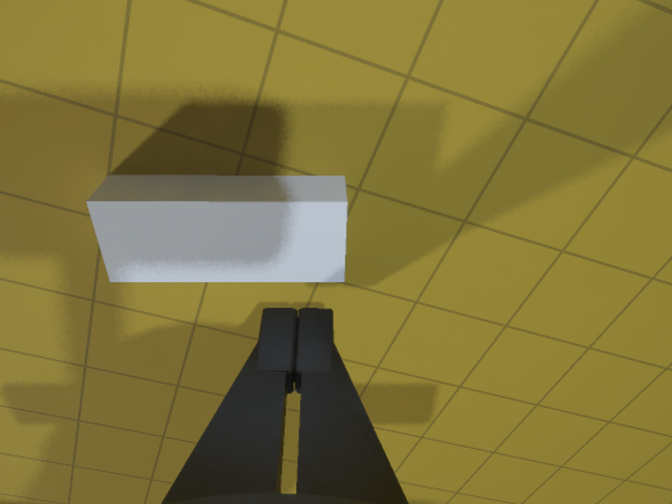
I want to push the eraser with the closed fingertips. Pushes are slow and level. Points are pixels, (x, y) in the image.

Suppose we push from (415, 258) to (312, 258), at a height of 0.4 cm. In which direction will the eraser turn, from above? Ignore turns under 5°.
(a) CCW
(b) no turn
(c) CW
c

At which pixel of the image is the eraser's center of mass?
(227, 229)
